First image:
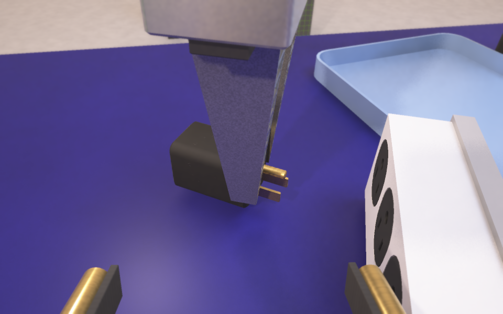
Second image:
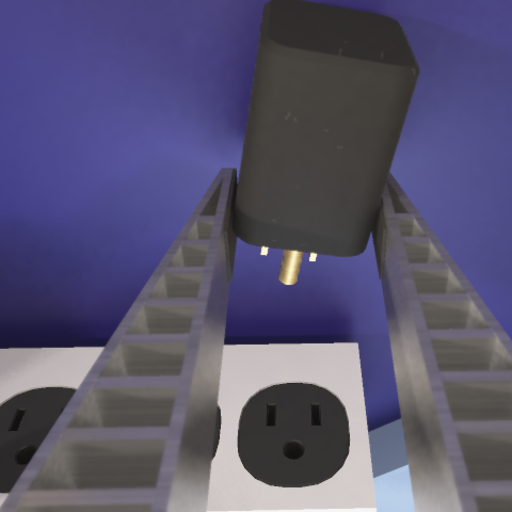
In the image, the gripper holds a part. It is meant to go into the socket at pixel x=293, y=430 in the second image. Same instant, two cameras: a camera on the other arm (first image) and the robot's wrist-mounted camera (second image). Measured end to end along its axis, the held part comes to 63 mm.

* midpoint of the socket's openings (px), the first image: (379, 173)
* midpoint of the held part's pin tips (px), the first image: (284, 183)
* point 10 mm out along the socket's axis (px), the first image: (358, 169)
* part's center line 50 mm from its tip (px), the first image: (204, 158)
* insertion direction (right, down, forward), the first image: [0.97, 0.16, -0.16]
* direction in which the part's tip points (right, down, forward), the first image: [0.92, 0.27, -0.29]
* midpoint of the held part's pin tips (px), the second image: (287, 264)
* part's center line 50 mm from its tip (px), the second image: (326, 87)
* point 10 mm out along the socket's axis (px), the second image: (293, 407)
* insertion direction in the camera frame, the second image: [0.00, 0.83, 0.56]
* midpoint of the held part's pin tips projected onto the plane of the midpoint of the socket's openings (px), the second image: (290, 381)
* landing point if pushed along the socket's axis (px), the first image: (371, 197)
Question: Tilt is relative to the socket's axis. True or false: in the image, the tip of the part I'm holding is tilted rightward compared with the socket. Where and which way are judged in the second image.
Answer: False
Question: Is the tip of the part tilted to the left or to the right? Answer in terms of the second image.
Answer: The tip is tilted to the left.
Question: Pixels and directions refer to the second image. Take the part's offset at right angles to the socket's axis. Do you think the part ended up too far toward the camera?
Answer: No
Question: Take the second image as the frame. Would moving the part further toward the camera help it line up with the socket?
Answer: Yes
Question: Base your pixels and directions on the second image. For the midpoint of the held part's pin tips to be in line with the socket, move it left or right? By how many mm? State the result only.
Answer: right, 0.5 mm
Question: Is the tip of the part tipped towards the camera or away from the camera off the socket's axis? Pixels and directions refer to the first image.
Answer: towards
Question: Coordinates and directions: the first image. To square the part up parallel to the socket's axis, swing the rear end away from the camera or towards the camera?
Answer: towards
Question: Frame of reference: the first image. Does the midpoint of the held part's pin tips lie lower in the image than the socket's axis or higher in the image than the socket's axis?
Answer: lower
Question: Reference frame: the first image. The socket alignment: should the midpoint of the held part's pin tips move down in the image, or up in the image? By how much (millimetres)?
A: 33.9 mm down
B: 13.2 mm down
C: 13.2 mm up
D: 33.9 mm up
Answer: C
